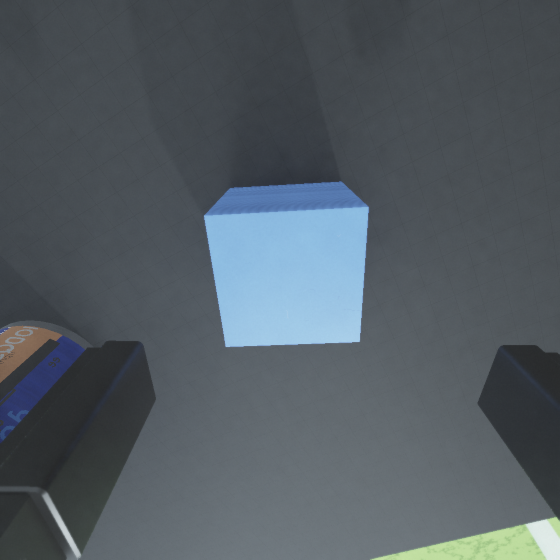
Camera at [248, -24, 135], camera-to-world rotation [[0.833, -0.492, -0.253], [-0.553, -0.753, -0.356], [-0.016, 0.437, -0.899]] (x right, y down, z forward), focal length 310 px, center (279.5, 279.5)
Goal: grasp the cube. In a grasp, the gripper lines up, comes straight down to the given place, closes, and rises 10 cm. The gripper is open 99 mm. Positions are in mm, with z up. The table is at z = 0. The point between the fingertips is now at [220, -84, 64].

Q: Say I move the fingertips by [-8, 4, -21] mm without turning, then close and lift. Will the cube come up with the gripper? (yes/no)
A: yes

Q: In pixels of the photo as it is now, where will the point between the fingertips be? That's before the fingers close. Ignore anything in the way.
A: [286, 335]

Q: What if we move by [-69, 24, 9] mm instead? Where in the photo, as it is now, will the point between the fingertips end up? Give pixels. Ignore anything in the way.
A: [77, 439]

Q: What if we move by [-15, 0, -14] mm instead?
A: [275, 364]

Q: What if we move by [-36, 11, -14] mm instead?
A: [209, 367]

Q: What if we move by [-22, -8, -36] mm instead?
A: [275, 348]
